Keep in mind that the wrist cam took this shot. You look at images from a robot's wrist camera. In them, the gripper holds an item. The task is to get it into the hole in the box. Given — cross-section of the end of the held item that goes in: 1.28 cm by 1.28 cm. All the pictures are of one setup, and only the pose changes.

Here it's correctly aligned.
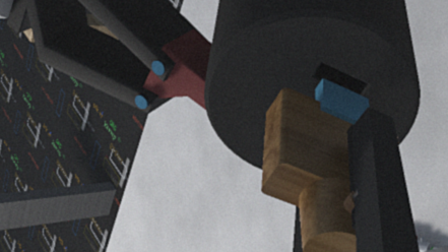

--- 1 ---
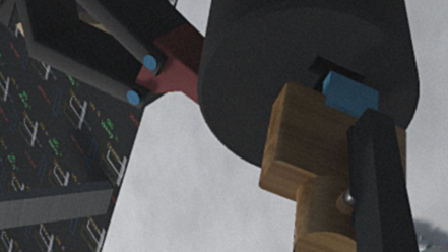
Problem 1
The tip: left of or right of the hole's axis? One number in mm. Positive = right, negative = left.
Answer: 3.3

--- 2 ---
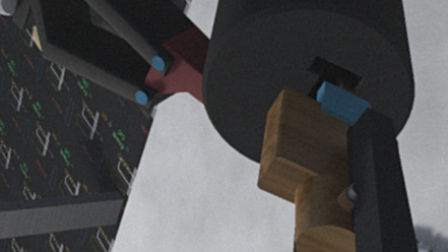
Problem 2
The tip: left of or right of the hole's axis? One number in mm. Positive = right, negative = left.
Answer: 1.7

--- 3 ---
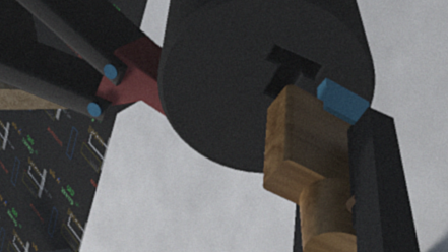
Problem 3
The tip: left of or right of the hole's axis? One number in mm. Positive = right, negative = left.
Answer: 10.2
